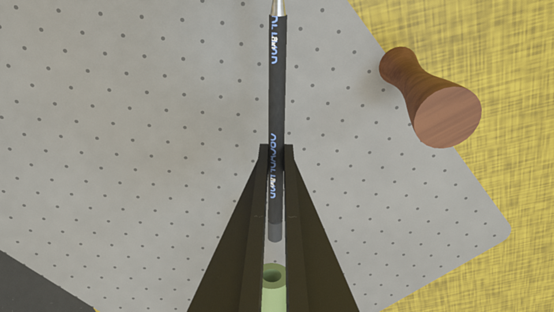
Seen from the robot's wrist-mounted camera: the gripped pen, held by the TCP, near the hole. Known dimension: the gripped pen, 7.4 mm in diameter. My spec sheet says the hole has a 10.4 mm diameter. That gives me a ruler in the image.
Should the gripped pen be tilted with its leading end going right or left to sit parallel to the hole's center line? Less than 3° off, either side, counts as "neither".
neither

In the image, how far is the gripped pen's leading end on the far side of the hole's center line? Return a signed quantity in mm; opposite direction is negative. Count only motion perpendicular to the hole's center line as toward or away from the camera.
0.0

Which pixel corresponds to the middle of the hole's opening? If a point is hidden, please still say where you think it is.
(271, 275)

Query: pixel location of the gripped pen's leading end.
(274, 239)

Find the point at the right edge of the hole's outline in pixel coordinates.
(281, 275)

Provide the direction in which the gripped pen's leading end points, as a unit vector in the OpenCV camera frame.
[-0.01, 0.90, 0.43]

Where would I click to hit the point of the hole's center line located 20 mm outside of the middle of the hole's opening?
(272, 245)

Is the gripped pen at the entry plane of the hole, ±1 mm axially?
No

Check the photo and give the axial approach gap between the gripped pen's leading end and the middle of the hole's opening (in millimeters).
23.8
